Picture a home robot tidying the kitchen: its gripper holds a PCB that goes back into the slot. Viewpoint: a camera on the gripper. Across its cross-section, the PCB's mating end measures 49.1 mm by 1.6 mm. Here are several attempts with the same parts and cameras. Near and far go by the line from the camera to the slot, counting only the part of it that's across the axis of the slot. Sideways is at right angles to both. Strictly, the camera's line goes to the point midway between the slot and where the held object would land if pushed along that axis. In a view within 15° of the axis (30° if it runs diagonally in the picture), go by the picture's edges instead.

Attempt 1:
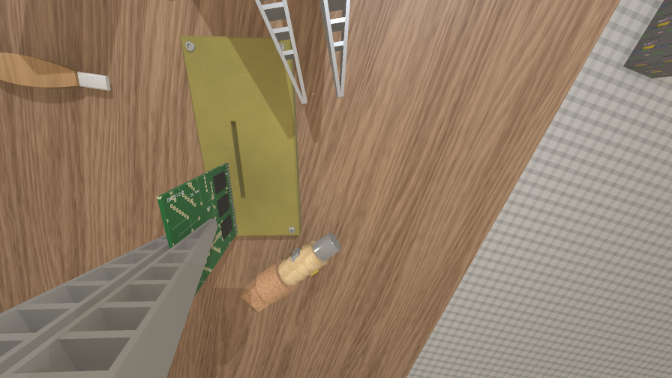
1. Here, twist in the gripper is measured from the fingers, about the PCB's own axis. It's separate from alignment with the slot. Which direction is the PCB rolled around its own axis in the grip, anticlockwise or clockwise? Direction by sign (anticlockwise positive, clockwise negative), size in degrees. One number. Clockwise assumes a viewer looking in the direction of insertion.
0.0
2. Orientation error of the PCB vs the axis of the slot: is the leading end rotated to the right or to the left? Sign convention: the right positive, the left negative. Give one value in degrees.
-3.0
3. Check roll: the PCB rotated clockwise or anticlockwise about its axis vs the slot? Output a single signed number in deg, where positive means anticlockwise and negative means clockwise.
0.0
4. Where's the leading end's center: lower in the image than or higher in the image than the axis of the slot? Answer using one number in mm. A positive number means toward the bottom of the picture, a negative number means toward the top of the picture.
24

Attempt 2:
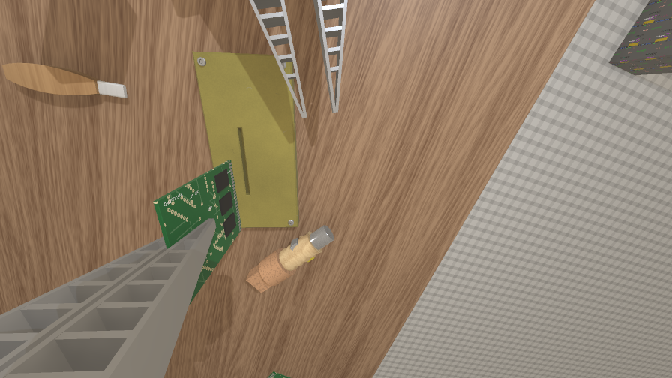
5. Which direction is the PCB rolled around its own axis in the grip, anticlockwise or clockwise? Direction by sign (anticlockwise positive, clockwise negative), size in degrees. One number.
0.0
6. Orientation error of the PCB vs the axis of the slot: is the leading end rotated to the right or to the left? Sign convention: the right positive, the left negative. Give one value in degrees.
1.5
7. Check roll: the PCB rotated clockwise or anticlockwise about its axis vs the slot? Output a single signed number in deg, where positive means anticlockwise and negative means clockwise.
1.1
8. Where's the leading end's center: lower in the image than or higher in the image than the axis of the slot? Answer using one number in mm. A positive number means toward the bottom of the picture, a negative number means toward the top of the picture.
16

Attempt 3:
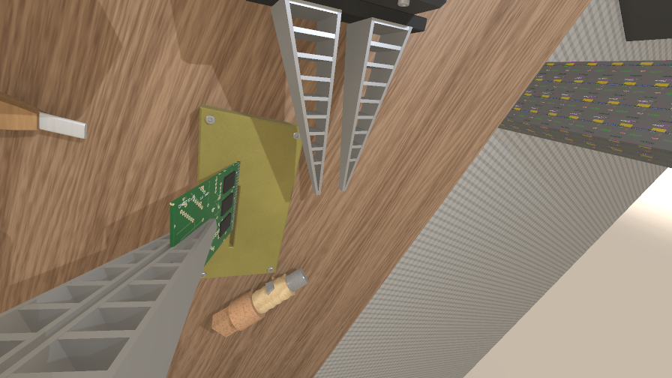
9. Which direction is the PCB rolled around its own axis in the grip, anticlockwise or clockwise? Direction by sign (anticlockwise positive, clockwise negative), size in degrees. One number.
-13.5
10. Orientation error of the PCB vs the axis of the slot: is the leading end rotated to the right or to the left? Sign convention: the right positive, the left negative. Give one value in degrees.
20.3
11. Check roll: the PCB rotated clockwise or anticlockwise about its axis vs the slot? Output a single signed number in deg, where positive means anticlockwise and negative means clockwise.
0.4
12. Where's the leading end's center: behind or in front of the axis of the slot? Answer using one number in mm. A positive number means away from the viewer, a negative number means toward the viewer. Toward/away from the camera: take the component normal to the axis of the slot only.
-18

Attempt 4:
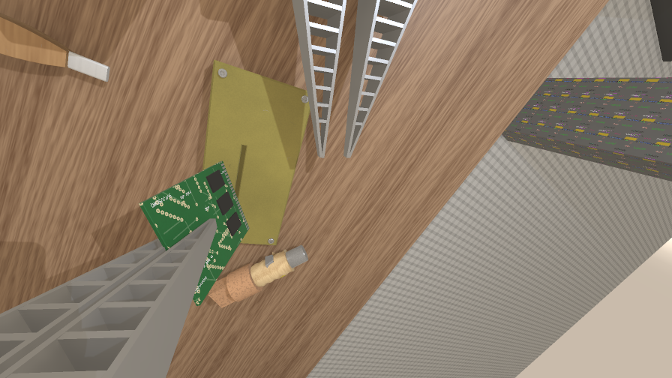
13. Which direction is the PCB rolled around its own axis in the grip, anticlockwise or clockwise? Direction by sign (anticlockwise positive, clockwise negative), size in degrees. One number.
12.4
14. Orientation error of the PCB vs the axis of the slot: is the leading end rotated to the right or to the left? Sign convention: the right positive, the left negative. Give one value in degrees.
15.5
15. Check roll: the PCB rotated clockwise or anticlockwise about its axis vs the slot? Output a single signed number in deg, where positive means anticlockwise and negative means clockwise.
28.9
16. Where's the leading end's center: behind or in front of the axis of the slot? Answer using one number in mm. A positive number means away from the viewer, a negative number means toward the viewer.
6

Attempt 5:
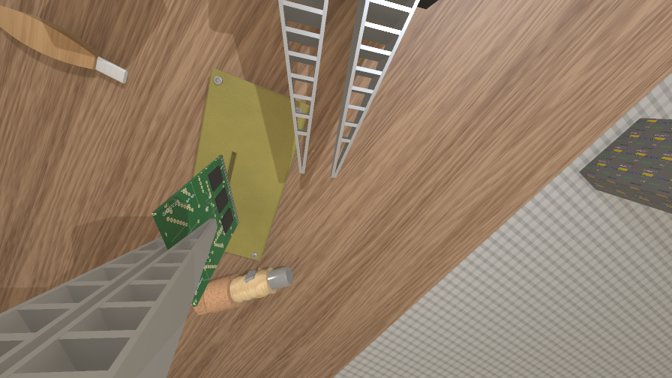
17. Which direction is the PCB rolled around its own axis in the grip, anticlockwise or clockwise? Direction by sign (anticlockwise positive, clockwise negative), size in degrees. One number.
1.3
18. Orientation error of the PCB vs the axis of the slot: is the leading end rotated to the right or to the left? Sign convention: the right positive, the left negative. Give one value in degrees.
-3.3
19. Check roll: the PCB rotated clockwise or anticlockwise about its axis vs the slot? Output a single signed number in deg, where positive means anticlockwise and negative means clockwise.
21.7
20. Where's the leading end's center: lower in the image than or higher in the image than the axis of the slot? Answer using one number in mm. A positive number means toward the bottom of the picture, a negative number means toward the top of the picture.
-1

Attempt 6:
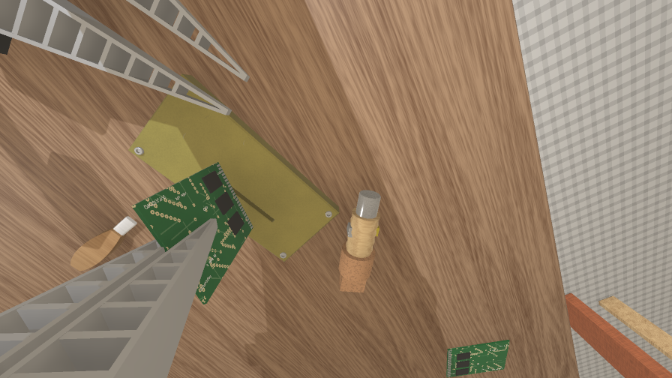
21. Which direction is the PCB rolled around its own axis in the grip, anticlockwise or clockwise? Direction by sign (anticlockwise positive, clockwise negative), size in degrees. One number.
19.3
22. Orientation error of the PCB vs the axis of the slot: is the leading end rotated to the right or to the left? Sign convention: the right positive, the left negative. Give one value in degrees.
1.9
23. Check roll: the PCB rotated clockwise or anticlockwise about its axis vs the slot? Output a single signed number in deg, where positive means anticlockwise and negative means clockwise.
-25.8
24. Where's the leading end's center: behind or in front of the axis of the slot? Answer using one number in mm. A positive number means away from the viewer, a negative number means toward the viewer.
0

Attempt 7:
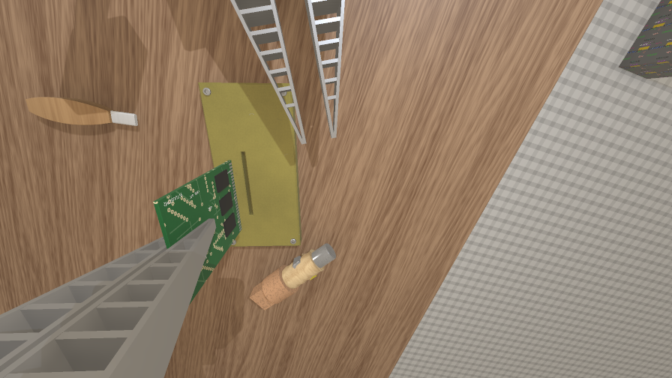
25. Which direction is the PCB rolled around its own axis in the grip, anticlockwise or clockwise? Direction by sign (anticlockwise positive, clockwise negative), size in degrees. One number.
0.0
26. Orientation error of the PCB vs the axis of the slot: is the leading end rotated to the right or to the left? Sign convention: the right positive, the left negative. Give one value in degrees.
0.0
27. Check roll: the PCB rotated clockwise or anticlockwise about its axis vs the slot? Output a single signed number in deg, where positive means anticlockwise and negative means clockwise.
0.0
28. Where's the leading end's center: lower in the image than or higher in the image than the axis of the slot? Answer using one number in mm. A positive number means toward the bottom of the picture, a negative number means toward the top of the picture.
0

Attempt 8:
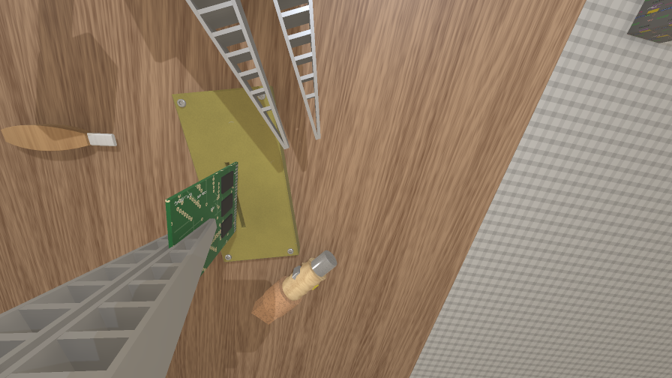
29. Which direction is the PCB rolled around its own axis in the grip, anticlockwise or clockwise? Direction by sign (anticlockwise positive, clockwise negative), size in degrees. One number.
-9.2
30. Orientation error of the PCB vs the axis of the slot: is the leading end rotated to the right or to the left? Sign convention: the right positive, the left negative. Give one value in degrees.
0.0
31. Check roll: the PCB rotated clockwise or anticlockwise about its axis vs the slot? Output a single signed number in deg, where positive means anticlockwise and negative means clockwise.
-14.6
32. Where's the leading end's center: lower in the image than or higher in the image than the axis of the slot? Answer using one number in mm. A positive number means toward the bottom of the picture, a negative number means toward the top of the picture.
-4
